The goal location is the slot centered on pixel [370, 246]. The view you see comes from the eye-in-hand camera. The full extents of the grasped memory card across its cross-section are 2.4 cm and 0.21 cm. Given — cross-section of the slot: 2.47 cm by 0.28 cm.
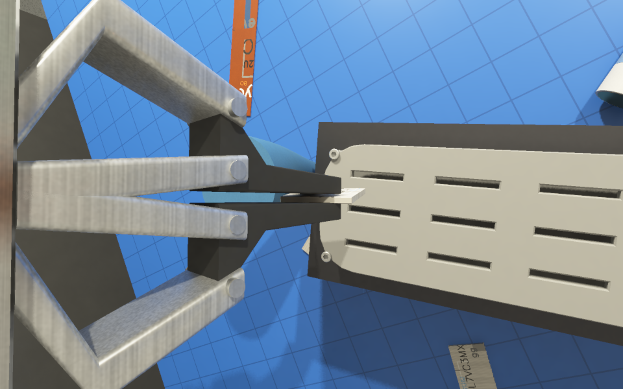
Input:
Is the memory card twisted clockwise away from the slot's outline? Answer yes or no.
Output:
No
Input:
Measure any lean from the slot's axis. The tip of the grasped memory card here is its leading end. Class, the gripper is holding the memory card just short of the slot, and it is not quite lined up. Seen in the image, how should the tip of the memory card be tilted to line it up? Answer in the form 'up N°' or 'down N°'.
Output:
down 7°
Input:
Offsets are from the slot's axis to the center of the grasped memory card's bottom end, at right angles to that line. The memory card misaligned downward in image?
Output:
No
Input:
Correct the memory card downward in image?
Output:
Yes
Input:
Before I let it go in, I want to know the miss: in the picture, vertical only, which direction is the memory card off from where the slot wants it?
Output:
Up
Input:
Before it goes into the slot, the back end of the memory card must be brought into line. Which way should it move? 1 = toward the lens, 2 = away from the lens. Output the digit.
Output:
2
